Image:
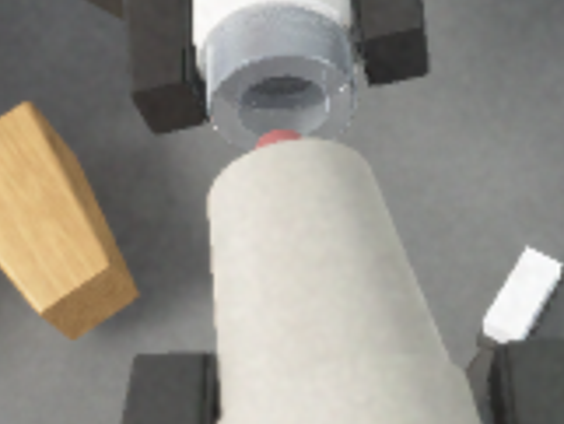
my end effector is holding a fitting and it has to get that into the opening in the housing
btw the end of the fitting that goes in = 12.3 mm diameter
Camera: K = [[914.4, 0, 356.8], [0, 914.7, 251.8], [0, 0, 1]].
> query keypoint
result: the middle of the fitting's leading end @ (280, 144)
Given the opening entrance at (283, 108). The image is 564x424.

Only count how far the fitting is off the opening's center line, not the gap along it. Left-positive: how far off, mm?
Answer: 1.0 mm
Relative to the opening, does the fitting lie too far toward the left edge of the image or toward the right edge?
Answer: It lies too far toward the left edge.
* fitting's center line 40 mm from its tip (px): (339, 399)
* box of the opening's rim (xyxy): [237, 76, 329, 138]
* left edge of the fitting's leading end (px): (257, 148)
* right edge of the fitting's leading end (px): (302, 140)
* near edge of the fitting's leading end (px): (278, 129)
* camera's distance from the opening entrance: 13.9 cm
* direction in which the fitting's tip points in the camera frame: [-0.22, -0.82, 0.52]
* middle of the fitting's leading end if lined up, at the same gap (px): (287, 152)
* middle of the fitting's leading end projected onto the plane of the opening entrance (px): (276, 100)
